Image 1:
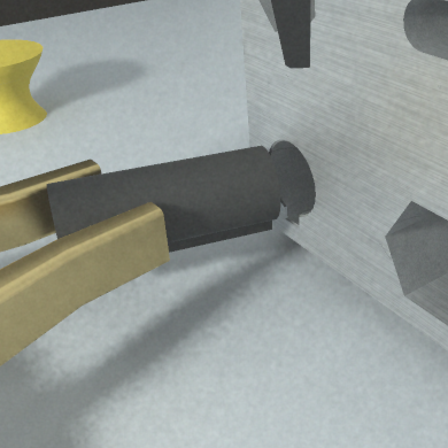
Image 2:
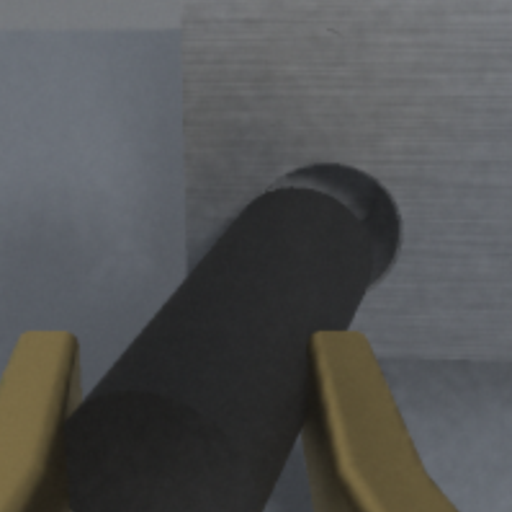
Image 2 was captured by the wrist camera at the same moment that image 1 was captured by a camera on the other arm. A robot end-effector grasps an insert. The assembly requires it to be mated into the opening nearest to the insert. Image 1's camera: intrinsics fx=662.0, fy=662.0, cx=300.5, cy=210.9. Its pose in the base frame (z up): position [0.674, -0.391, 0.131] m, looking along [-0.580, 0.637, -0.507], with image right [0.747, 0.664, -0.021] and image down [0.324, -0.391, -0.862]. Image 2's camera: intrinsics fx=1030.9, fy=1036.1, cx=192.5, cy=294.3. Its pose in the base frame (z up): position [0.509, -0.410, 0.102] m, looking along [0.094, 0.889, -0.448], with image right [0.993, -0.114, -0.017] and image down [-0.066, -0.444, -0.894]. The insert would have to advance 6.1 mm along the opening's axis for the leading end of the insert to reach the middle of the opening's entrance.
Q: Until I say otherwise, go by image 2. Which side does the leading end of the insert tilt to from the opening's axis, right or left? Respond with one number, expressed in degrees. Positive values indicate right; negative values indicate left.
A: +15
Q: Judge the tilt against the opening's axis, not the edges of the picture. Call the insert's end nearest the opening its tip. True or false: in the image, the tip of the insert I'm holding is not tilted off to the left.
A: True
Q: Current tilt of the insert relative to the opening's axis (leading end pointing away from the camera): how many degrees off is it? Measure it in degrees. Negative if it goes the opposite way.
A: +2
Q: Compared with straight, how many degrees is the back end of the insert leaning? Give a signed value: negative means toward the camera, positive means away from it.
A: -2°
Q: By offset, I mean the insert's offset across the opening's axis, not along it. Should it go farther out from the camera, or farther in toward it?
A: Farther in toward the camera, 0.8 mm.
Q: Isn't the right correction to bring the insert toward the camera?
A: Yes
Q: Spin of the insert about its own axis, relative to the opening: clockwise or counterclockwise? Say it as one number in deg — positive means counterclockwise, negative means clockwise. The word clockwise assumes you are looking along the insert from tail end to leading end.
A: -1
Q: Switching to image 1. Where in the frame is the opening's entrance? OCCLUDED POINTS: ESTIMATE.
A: (290, 178)
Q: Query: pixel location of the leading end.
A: (267, 182)
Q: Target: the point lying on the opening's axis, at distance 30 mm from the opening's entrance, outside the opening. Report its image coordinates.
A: (208, 209)
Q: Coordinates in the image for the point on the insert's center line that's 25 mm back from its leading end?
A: (190, 198)
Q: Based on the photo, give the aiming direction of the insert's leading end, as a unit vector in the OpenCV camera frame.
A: [0.93, -0.20, 0.32]
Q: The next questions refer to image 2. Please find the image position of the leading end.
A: (299, 256)
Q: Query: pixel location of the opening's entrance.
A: (325, 236)
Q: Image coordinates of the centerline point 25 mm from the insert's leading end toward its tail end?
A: (255, 325)
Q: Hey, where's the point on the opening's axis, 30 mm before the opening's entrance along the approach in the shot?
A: (330, 321)
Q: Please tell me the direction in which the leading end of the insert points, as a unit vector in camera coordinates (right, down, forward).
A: [0.34, -0.42, 0.84]
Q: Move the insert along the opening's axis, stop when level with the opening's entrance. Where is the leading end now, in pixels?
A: (299, 241)
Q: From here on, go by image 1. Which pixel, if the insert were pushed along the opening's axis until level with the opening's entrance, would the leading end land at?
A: (283, 177)
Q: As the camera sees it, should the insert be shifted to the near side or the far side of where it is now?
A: the near side
